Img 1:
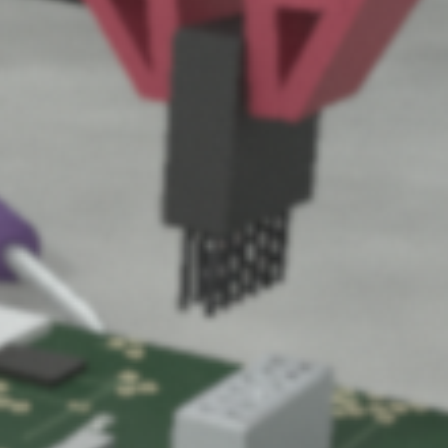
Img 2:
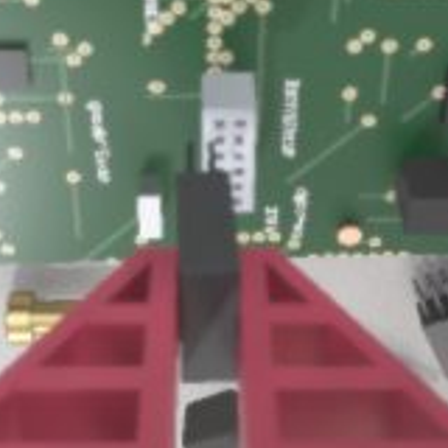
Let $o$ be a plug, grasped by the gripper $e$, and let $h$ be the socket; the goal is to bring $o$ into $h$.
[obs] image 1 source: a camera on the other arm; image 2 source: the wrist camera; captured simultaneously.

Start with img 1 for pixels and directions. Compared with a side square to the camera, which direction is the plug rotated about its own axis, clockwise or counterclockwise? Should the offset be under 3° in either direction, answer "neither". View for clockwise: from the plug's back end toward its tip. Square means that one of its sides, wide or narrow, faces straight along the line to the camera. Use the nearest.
Clockwise
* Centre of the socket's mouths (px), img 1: (257, 386)
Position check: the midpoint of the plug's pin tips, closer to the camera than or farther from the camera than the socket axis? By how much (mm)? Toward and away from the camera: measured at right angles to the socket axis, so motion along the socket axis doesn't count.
3.6 mm farther
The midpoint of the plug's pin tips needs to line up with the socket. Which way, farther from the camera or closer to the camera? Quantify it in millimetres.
3.6 mm closer
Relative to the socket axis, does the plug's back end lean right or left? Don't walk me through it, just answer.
Right
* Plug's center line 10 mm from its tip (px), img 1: (241, 183)
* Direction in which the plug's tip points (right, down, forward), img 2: [-0.06, -0.55, 0.83]
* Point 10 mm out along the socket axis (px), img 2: (232, 217)
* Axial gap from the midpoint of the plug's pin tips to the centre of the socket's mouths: 6.8 mm
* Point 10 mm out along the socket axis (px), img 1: (262, 275)
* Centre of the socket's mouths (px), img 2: (229, 164)
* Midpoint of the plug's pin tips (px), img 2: (200, 187)
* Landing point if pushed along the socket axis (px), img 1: (229, 369)
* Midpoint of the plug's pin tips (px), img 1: (232, 295)
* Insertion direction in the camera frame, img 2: [-0.04, -0.59, 0.81]
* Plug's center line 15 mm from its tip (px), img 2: (206, 271)
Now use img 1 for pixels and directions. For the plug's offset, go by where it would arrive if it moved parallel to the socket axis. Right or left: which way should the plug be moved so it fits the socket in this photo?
right
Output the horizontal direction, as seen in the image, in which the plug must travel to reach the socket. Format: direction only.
right
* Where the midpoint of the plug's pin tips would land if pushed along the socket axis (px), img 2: (198, 152)
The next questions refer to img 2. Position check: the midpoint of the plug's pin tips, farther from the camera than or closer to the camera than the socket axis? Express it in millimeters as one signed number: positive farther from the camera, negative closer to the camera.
-2.3
